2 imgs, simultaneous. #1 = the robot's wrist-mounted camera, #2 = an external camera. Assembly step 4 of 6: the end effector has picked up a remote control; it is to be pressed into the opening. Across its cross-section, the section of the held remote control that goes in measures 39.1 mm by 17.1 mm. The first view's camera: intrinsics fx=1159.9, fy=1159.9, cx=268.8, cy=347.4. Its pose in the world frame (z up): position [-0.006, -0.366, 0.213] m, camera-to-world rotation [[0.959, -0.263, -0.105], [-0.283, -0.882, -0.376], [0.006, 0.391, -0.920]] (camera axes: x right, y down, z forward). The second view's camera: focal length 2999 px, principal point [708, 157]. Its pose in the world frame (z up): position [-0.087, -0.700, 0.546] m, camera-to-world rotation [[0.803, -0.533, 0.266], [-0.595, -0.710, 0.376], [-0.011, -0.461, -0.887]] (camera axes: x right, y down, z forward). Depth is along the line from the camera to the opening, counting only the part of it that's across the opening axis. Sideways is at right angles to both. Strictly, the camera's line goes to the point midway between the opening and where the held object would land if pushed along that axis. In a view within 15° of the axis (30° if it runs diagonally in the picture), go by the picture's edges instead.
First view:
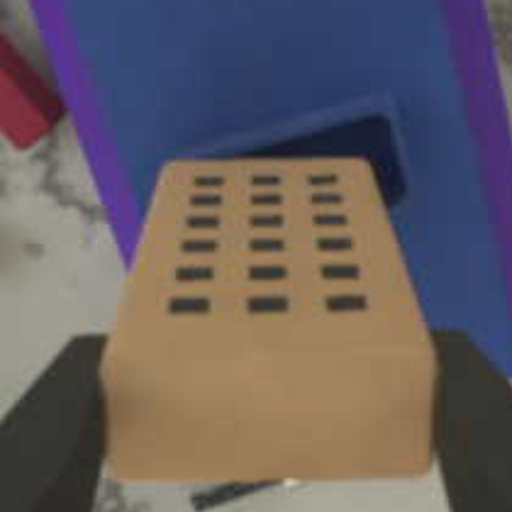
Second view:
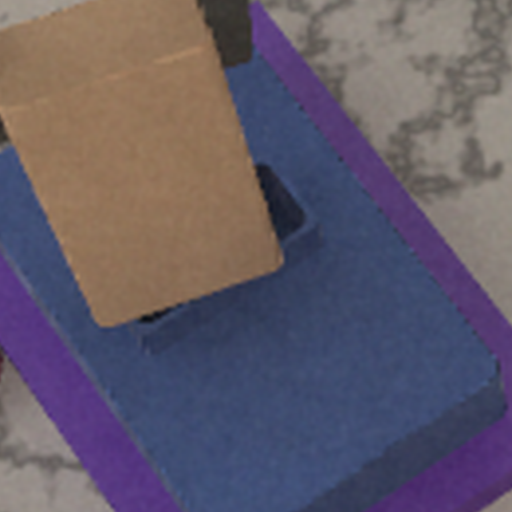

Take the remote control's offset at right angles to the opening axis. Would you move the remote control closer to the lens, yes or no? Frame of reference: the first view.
Yes
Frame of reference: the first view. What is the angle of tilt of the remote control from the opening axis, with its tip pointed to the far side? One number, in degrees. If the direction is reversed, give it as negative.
0
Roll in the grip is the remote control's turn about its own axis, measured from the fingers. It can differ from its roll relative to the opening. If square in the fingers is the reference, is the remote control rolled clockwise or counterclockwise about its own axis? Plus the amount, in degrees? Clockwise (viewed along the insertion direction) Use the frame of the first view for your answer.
0°
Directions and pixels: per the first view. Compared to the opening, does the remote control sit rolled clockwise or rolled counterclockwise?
clockwise
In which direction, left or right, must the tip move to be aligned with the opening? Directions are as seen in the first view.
right
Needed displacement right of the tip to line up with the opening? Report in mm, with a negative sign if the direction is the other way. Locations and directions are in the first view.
5.8
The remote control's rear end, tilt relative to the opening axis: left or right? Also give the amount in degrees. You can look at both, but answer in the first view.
0°
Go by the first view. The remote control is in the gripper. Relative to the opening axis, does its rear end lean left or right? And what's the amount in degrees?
0°
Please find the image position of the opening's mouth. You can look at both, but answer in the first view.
[296, 186]
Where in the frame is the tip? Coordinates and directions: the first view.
[266, 203]
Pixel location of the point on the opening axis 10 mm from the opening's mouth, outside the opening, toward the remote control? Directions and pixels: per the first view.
[297, 200]
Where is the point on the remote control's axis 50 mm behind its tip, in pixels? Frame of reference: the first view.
[267, 295]
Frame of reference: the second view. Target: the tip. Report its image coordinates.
[181, 264]
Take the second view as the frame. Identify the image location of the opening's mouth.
[204, 242]
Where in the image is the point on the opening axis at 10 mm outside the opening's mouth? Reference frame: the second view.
[196, 220]
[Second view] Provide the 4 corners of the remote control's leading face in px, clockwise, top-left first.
[81, 262], [259, 202], [282, 266], [101, 328]
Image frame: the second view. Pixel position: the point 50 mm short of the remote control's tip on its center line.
[136, 149]
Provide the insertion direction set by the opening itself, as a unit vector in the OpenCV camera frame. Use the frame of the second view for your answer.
[0.01, 0.46, 0.89]
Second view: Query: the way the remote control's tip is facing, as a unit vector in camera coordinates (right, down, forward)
[0.01, 0.46, 0.89]
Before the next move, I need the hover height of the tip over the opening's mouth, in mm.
0.2 mm
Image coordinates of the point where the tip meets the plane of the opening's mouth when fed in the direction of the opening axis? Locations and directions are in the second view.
[181, 264]
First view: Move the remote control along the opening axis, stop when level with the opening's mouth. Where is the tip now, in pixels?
[266, 202]
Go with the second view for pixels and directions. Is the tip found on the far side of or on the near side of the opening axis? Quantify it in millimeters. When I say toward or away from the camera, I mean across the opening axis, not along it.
near side, 3.0 mm
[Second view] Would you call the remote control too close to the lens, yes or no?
Yes
